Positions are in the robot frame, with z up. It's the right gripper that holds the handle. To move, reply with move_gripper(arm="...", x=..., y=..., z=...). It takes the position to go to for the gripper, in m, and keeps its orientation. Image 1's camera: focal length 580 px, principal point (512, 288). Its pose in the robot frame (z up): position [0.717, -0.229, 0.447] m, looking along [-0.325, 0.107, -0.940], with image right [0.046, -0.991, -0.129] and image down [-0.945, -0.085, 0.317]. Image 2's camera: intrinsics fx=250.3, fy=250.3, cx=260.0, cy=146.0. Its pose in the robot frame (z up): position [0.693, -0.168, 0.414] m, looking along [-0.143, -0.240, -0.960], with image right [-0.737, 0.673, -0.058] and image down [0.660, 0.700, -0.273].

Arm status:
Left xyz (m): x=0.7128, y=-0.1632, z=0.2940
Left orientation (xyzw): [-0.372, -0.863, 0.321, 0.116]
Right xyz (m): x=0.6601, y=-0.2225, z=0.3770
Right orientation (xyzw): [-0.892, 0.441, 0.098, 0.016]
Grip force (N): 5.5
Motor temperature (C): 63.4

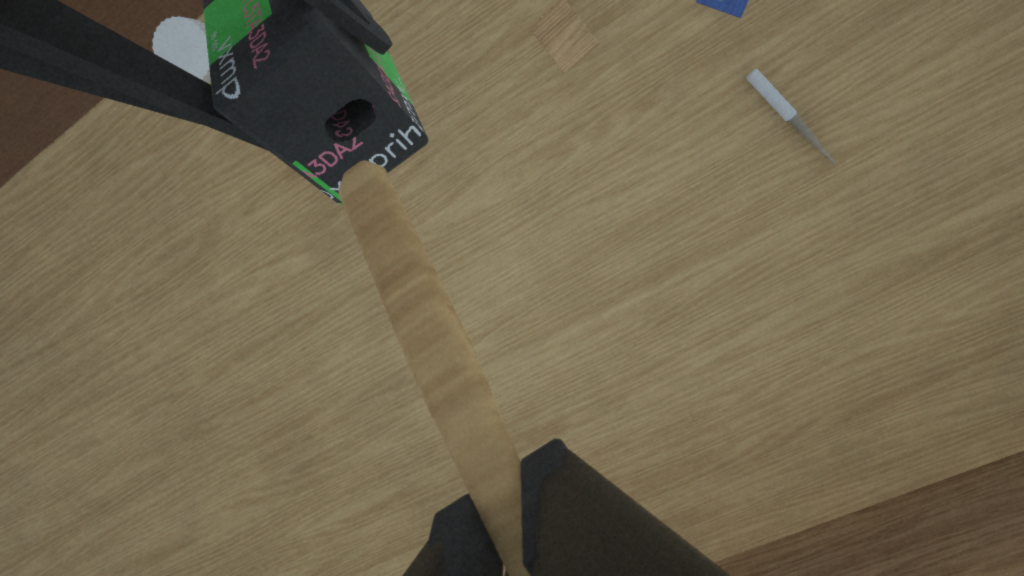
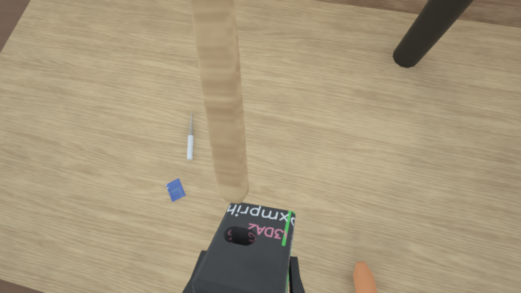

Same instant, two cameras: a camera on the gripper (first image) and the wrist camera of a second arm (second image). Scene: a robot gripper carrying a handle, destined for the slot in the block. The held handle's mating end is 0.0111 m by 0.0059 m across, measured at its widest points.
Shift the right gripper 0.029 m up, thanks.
move_gripper(arm="right", x=0.6601, y=-0.2225, z=0.4060)

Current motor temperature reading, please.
63.4 C

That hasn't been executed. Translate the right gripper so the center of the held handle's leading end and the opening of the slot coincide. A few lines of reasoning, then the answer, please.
Now at x=0.6601, y=-0.2225, z=0.3770
Move by x=0.0089, y=0.0092, z=-0.0200
x: 0.6601 + 0.0089 = 0.6690
y: -0.2225 + 0.0092 = -0.2133
z: 0.3770 - 0.0200 = 0.3570
So: move_gripper(arm="right", x=0.6690, y=-0.2133, z=0.3570)
